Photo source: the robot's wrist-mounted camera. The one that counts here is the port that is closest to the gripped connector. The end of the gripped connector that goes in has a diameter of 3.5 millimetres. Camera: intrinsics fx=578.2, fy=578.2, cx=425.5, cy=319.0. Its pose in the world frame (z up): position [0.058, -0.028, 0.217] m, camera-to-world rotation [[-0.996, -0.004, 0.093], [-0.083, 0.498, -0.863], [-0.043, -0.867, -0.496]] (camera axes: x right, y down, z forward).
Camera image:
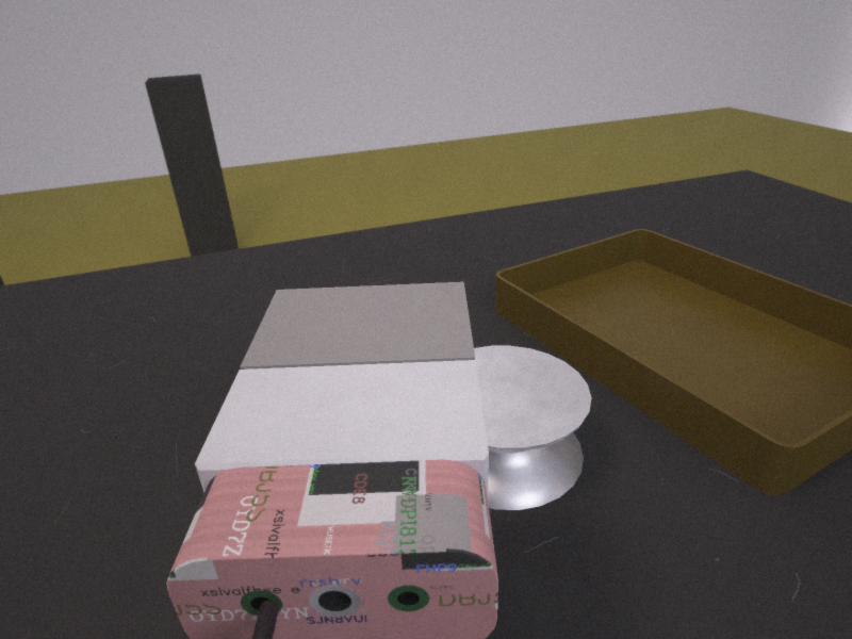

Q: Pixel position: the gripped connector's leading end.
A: (270, 604)

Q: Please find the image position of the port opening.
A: (261, 603)

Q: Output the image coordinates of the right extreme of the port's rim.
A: (272, 605)

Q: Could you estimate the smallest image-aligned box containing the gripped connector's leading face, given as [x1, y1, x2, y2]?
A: [264, 600, 277, 608]

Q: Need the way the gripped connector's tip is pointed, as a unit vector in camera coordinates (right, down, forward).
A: [0.00, -0.50, 0.87]

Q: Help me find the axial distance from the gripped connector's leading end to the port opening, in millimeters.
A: 1.1 mm

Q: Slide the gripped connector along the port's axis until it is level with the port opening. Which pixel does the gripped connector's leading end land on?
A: (272, 598)

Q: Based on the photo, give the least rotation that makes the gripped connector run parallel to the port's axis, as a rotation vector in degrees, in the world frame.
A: [0, 0, 0]

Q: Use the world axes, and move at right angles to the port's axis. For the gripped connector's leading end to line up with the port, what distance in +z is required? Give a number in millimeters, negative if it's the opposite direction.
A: -1.4

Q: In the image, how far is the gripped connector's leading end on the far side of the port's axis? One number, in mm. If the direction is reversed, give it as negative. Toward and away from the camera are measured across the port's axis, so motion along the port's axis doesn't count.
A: -2.0

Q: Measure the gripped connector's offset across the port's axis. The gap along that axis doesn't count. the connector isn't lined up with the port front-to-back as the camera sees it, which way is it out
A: forward, toward the camera

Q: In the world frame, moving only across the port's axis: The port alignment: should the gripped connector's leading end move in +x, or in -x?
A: +x

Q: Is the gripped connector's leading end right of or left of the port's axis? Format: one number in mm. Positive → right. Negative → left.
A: 1.6

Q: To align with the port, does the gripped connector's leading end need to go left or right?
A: left

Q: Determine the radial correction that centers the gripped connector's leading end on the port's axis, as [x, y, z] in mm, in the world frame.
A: [2.2, 0.2, -1.4]

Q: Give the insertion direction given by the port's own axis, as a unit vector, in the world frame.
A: [0.09, -1.00, 0.00]
